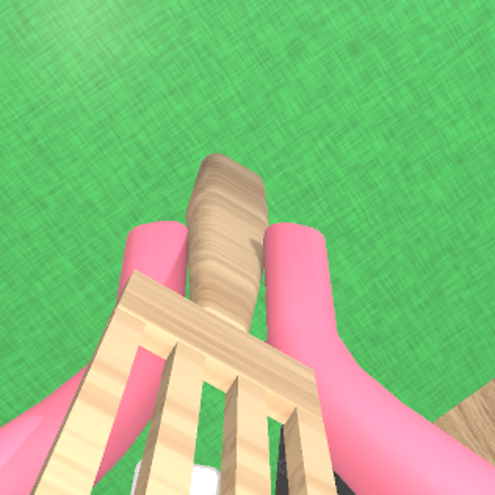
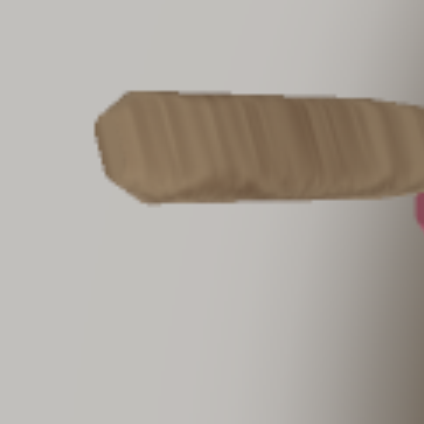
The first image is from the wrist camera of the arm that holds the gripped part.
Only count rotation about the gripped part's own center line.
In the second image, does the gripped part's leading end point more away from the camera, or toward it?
Toward

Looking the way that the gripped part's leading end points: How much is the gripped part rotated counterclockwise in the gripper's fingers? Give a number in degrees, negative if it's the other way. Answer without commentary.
-29.7

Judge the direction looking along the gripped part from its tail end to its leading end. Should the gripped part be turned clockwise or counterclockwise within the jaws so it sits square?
Counterclockwise
